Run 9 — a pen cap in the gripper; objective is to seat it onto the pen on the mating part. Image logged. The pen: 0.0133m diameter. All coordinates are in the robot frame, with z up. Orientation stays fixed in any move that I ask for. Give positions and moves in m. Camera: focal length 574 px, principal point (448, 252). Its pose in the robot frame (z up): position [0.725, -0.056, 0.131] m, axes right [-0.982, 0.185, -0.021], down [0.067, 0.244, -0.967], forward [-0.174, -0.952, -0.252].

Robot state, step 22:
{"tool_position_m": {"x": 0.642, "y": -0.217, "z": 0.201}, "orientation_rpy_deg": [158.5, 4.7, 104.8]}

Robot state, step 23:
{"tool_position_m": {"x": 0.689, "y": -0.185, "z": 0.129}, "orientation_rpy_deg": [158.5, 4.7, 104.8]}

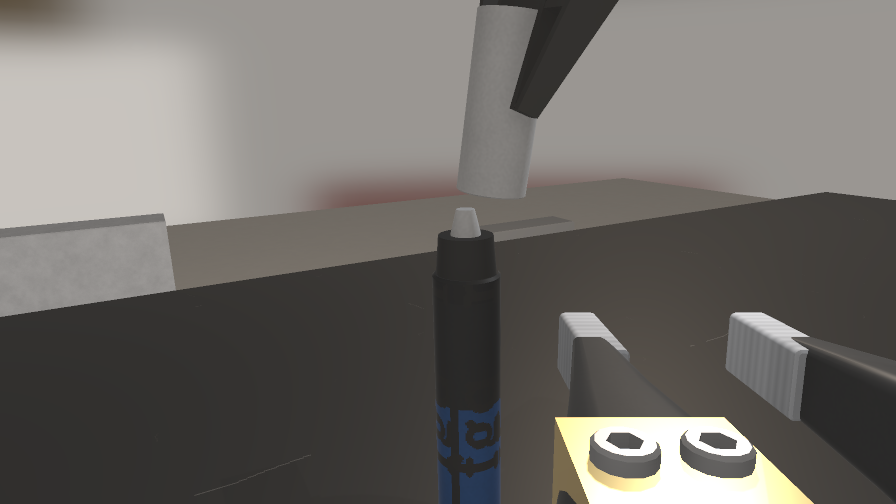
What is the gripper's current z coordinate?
0.129 m
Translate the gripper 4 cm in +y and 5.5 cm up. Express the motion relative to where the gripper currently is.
{"x": 0.000, "y": 0.040, "z": 0.055}
